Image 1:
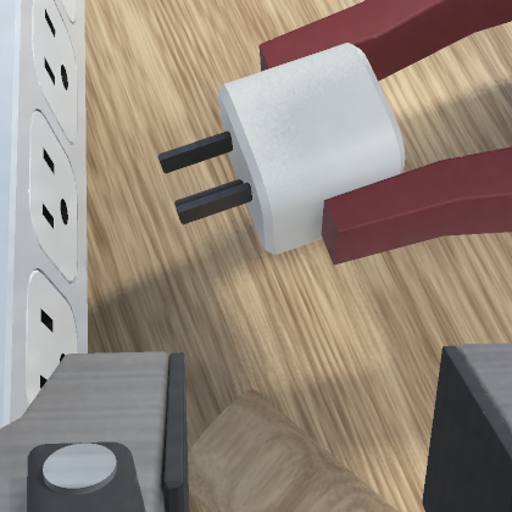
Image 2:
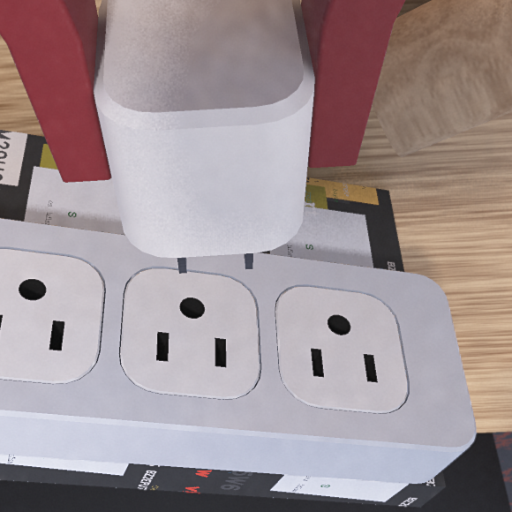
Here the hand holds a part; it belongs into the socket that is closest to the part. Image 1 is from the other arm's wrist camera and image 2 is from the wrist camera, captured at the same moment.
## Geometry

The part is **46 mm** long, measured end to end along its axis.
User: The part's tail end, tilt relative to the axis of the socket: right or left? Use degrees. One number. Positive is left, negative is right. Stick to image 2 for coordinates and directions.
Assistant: 14
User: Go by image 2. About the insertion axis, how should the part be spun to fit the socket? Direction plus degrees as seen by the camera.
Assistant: CW 2°
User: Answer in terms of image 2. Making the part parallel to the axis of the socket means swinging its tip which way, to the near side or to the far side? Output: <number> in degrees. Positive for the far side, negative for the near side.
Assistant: -4
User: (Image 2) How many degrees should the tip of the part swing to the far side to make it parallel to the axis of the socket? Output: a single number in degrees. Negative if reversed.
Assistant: -4
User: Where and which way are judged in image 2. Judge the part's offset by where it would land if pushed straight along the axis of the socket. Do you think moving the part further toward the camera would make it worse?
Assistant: No
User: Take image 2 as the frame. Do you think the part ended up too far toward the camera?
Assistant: No
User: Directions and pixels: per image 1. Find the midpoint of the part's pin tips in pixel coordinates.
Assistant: (173, 200)
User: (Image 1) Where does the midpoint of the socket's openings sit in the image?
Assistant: (56, 199)
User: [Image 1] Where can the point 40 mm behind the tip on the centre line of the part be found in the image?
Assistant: (346, 141)
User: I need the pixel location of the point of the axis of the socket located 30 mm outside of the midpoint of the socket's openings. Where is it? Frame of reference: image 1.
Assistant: (197, 184)
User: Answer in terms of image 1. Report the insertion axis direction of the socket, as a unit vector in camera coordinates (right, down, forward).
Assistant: [-0.99, 0.10, 0.04]
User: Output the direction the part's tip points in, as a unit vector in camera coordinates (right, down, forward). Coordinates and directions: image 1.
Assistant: [-0.94, 0.33, -0.04]
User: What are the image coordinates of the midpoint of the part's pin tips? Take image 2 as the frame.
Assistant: (214, 239)
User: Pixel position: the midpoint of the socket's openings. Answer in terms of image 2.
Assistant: (192, 329)
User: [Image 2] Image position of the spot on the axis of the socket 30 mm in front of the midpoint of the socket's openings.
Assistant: (221, 242)
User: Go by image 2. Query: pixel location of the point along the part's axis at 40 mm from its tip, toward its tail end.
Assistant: (203, 69)
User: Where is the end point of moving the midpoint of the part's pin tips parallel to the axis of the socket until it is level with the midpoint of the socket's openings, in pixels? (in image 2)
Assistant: (192, 307)
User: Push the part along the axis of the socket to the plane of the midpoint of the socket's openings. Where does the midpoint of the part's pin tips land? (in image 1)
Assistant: (64, 211)
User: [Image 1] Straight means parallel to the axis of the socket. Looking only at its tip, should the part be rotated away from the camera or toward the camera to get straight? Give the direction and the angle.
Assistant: Away from the camera, 7°
